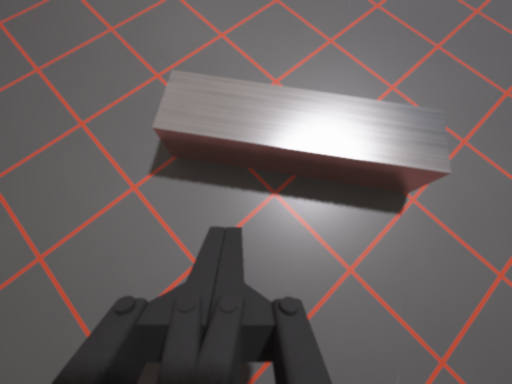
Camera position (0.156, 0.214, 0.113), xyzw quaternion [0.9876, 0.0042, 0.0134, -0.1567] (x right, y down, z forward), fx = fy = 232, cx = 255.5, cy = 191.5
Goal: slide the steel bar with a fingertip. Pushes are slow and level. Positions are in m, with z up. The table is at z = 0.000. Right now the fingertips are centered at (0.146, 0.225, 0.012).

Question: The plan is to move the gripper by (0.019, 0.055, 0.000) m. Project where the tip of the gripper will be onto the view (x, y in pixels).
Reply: (269, 129)

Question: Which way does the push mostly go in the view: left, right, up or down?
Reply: up

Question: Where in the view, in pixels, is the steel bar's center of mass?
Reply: (297, 135)

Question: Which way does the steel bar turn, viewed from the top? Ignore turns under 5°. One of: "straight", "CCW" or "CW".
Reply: CW
